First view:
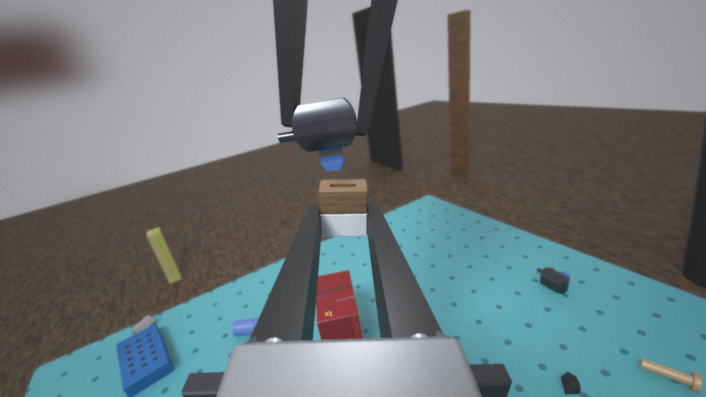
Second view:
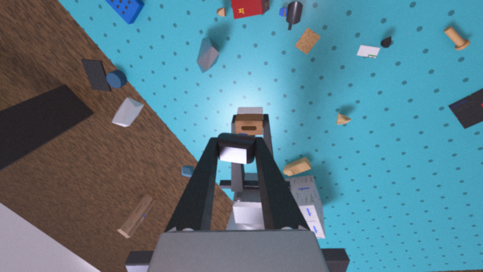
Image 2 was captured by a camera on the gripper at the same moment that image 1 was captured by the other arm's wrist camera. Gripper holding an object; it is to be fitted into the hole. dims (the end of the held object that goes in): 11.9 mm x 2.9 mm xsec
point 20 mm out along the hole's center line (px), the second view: [247, 141]
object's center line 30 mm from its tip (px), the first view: [323, 107]
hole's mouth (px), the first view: [343, 185]
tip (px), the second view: [243, 134]
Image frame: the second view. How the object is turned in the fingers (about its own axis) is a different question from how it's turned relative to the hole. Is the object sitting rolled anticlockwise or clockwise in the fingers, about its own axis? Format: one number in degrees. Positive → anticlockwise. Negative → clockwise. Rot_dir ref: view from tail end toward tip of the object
0
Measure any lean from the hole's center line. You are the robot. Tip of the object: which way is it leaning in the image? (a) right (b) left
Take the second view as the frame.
a
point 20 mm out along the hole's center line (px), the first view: [342, 147]
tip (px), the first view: [334, 169]
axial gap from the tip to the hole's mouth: 8.5 mm
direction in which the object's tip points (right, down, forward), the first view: [0.16, 0.93, 0.33]
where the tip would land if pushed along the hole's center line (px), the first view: [334, 185]
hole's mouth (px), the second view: [248, 128]
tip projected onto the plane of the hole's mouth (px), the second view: [244, 128]
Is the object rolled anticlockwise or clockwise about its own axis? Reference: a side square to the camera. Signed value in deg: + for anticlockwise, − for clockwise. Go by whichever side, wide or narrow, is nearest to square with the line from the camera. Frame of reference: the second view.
23
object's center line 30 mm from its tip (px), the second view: [233, 152]
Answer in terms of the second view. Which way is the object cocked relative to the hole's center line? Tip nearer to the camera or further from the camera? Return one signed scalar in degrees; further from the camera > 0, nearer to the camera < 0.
6
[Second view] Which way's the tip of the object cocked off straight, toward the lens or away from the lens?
Away
